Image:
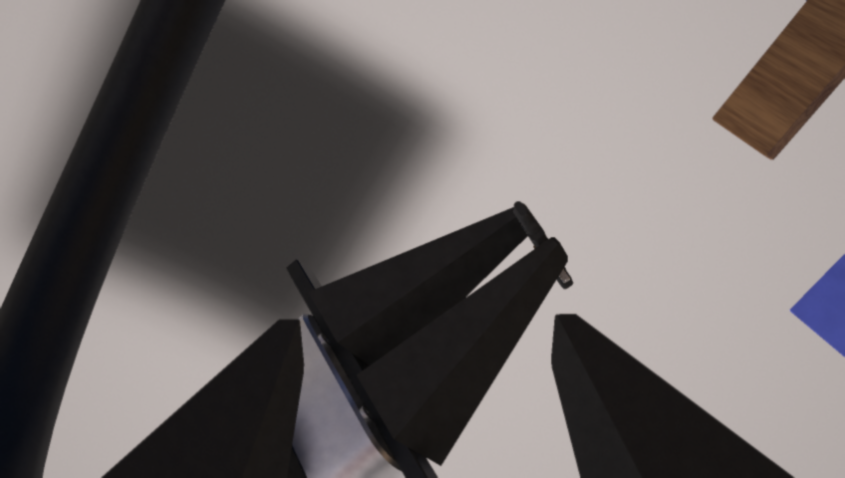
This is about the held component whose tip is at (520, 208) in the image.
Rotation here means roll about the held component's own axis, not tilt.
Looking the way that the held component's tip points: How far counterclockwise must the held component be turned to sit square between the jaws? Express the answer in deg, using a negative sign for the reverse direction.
-8
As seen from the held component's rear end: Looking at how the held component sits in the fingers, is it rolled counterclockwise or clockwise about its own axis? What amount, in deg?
8° counterclockwise
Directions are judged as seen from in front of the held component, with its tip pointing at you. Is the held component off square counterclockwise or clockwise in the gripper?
Clockwise
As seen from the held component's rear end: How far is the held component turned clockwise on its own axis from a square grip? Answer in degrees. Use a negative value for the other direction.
-8
